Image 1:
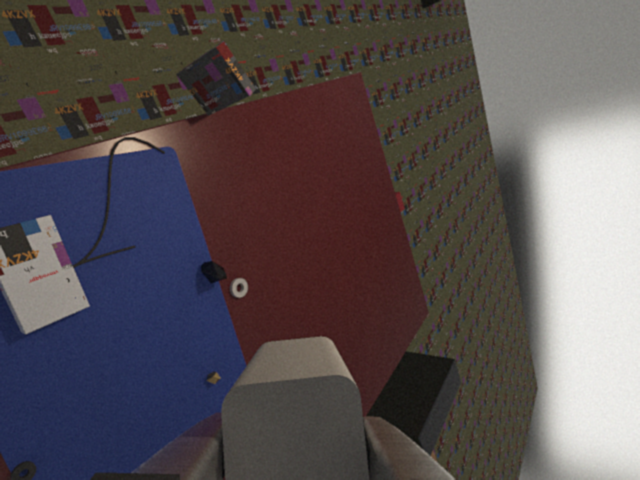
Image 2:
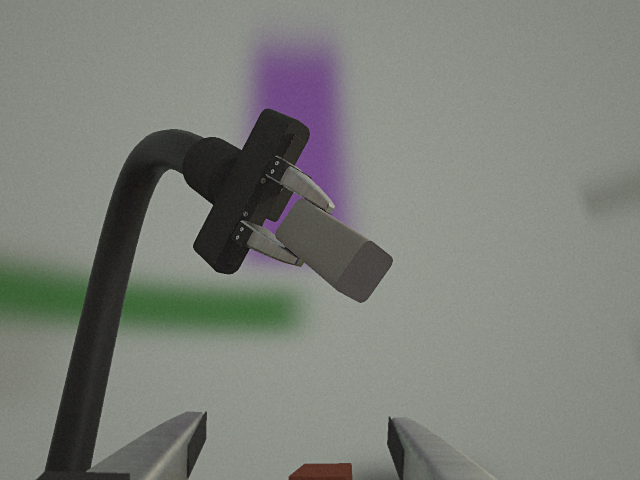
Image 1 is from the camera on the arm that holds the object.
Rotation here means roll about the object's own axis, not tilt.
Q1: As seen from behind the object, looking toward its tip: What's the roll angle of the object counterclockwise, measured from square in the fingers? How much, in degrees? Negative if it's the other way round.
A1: 8

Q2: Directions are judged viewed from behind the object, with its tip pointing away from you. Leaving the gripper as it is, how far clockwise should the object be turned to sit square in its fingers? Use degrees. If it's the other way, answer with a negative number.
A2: 8

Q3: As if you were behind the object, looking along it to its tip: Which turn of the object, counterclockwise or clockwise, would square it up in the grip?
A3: Clockwise

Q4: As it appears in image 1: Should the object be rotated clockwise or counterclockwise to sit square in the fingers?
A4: Clockwise
